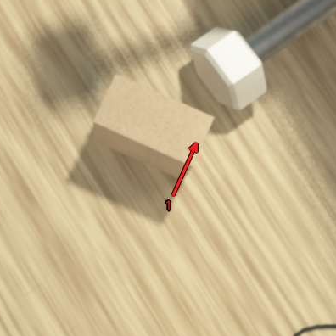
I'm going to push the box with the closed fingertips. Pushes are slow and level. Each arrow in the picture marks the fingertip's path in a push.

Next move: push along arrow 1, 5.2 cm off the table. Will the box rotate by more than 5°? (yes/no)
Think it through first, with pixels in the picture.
The push goes from [173, 194] to [196, 144].
In the picture, it goes mostly up.
The center of mass is at [150, 129]. Projected to the push's height, it's at [152, 123].
The push's line passes right of the center of mass.
Pushing up, right of the center of mass, turns it counterclockwise.
Answer: yes
